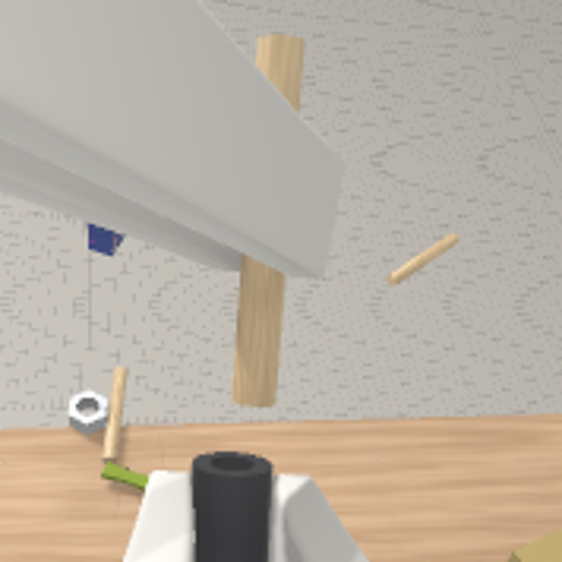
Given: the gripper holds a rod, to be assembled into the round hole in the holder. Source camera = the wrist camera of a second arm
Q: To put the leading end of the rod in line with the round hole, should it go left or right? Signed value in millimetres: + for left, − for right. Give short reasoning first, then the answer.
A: Tip at (253, 402), round hole at (232, 463)
Gap along the axis ≈ 9.4 mm
Pushed straight in, it lands at (250, 457)
Its miss has a component of 18.2 px right
Scale that way ≈ 6.05 px/mm
Offset = 18.2 / 6.05 = 3.0 mm
=> 3.0
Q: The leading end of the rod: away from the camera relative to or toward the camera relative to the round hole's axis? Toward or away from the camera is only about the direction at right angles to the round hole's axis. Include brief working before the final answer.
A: Tip at (253, 402), round hole at (232, 463)
Gap along the axis ≈ 9.4 mm
Pushed straight in, it lands at (250, 457)
Its miss has a component of 7.4 px away from the camera
Scale that way ≈ 1.78 px/mm
Offset = 7.4 / 1.78 = 4.2 mm
=> Away
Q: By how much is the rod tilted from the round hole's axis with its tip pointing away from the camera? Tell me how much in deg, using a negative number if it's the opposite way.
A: -3
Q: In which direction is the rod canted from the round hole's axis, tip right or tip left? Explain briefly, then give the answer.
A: Tip at (253, 402)
50 mm back along its center line: (277, 94)
If it were straight, that would be at (267, 92)
The difference has a component of 9.8 px right
At about 6.37 px/mm, that's 9.8 / 6.37 = 1.5 mm
Its rear end leans asin(1.5 / 50) = 2° that way, so its tip points left
=> Left
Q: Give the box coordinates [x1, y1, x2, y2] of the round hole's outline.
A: [208, 456, 255, 470]
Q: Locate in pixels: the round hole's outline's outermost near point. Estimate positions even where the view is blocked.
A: (231, 470)
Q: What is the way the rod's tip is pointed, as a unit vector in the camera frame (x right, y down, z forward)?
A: [-0.06, 0.99, 0.13]
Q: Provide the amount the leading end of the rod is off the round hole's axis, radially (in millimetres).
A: 5.1
